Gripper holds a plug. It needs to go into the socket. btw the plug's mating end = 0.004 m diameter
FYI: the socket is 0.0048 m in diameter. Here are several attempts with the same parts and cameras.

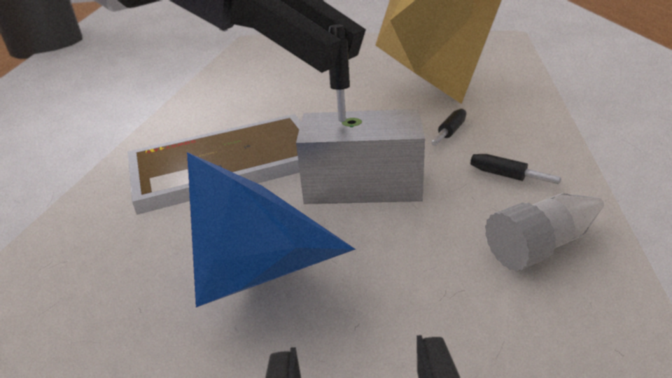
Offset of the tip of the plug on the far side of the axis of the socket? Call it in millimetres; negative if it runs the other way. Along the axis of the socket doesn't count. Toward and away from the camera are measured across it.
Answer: -2.5
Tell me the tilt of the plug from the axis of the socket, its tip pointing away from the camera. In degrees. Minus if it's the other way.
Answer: -4
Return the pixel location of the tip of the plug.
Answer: (342, 121)
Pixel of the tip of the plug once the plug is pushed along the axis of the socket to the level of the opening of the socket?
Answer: (342, 124)
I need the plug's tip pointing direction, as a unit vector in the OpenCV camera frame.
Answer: [0.07, 0.87, 0.49]

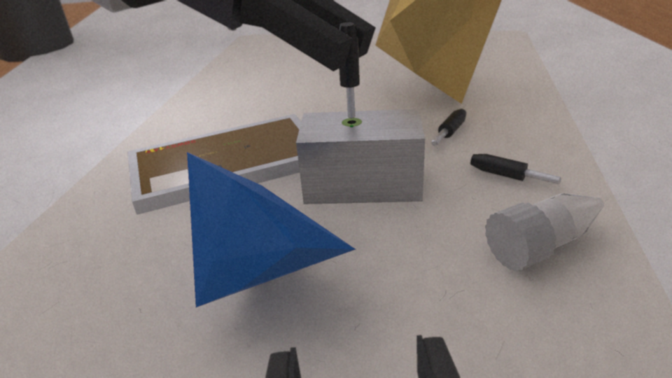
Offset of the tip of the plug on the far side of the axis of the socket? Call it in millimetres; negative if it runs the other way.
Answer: 0.0
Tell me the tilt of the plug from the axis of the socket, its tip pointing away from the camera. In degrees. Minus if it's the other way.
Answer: 0
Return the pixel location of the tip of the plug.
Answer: (351, 117)
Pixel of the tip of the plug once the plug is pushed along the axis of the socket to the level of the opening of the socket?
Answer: (351, 122)
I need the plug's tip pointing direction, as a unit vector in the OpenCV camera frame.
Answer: [0.06, 0.84, 0.55]

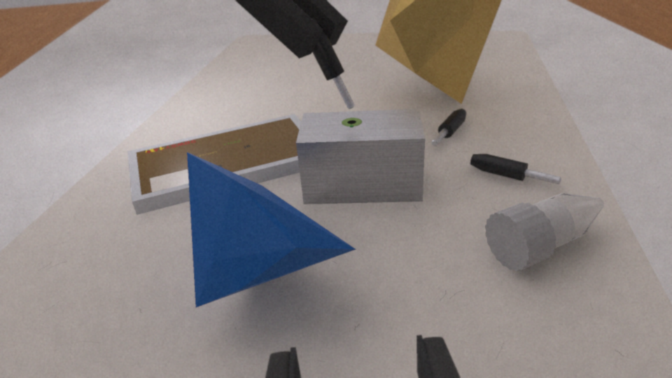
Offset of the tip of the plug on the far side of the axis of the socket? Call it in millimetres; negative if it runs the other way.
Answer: -1.6
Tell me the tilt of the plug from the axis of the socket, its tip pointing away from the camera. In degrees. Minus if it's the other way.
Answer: -10
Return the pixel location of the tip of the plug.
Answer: (351, 107)
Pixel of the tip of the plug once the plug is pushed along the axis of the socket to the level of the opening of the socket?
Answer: (352, 123)
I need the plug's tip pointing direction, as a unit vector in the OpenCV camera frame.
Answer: [0.45, 0.82, 0.35]

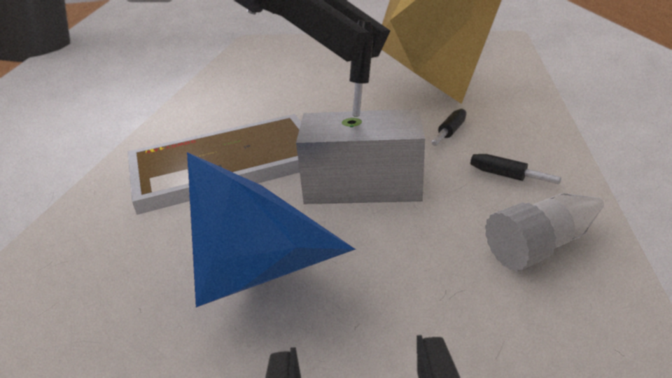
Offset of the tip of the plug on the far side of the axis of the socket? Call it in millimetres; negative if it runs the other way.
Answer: 1.7
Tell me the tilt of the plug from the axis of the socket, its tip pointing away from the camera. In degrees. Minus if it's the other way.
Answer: -10
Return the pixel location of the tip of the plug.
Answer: (355, 116)
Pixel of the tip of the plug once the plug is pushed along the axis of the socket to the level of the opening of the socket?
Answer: (356, 120)
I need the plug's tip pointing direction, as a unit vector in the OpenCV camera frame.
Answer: [-0.07, 0.91, 0.40]

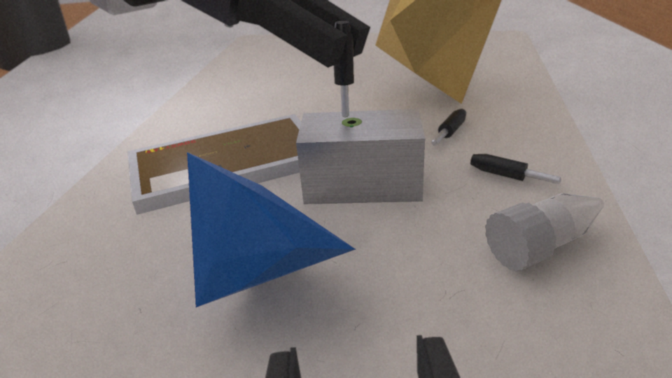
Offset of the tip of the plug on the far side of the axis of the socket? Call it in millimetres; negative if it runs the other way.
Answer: 1.5
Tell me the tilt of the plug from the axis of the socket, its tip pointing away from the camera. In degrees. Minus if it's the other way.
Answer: -3
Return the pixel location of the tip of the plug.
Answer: (345, 116)
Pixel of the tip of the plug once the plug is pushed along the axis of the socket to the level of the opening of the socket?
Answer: (345, 121)
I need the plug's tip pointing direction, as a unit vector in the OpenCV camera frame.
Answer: [0.04, 0.87, 0.50]

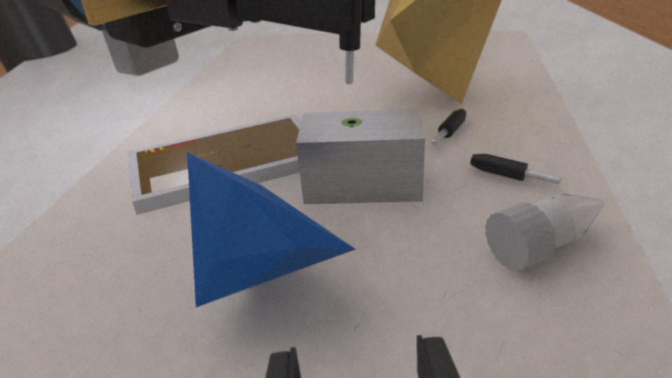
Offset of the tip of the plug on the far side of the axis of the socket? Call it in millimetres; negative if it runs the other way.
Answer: -3.0
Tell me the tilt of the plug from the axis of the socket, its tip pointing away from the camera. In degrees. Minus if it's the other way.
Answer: 3
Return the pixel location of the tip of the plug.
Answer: (349, 83)
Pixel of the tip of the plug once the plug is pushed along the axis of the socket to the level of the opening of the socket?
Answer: (351, 124)
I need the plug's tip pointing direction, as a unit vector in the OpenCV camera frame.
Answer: [0.00, 0.80, 0.59]

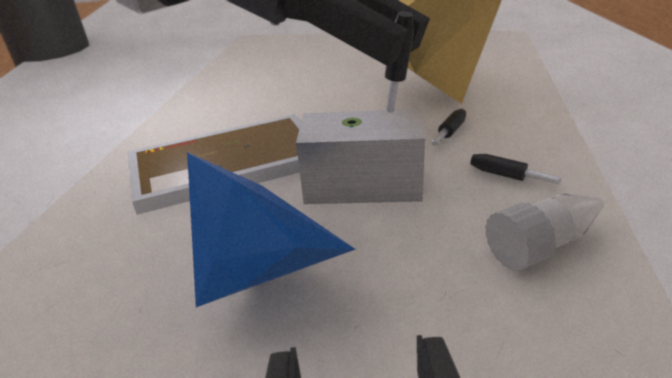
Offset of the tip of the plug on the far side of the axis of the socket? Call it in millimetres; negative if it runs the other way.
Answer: -11.2
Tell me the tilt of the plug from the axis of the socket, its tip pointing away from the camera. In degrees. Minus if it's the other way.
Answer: 5
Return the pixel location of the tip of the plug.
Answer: (389, 111)
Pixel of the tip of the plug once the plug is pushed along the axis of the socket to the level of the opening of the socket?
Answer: (389, 130)
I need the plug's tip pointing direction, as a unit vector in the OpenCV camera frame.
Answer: [-0.07, 0.78, 0.62]

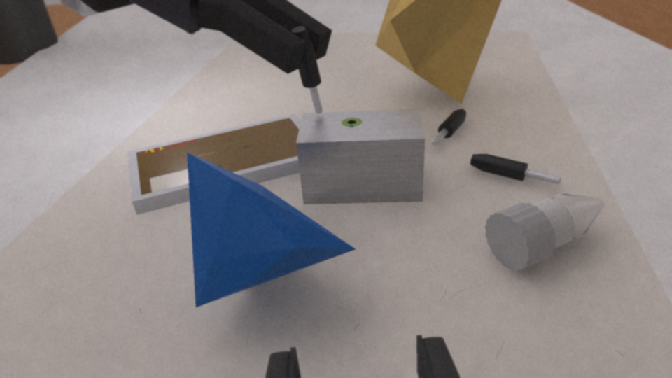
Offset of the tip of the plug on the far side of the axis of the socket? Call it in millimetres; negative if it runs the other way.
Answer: 11.1
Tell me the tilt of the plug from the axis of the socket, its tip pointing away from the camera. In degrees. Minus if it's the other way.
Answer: 9
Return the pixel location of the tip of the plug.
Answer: (319, 112)
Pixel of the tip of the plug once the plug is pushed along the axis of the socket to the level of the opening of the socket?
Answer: (319, 115)
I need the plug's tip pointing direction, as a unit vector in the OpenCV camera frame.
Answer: [0.19, 0.73, 0.66]
